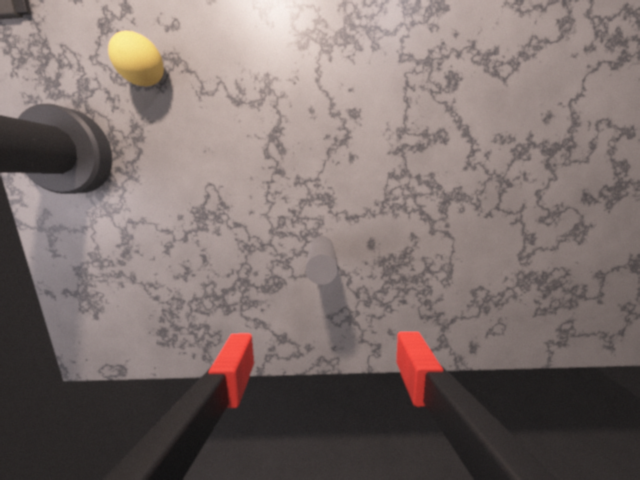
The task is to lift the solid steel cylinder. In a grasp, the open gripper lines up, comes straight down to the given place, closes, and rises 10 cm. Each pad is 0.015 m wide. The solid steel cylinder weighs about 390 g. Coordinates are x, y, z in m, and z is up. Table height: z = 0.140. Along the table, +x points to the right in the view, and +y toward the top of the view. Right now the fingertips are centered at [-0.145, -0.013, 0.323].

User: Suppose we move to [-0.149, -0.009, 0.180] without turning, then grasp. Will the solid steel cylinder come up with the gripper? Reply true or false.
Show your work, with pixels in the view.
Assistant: Open fingertips: [285, 258] and [353, 257]
Their height above the table: 0.040 m
Way in: clear.
The fingers overlap it by 0.041 m from their tips.
Width at the pads: 0.027 m
Once gripped, the pads press on it head-on.
Weight: about 390 g
Center of mass: [321, 256], 0.001 m horizontally from the middle of where it's gripped
The pads can hold that.
Answer: true
